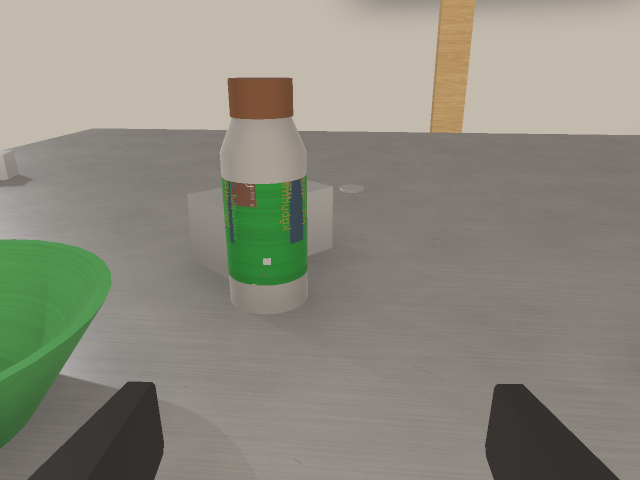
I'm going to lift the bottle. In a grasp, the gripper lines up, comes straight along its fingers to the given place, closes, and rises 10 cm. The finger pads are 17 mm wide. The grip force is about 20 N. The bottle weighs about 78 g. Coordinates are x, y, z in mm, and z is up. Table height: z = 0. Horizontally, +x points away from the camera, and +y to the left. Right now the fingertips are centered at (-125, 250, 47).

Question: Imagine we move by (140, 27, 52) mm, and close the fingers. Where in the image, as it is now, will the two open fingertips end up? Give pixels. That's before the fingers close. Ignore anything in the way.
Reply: (185, 92) and (333, 92)

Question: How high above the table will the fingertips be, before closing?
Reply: 99 mm

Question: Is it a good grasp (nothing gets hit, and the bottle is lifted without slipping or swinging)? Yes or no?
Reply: Yes

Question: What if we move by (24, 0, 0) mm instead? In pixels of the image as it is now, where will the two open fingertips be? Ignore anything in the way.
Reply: (192, 344) and (456, 346)

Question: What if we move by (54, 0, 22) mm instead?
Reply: (210, 219) and (435, 220)

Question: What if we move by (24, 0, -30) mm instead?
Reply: (202, 444) and (444, 446)
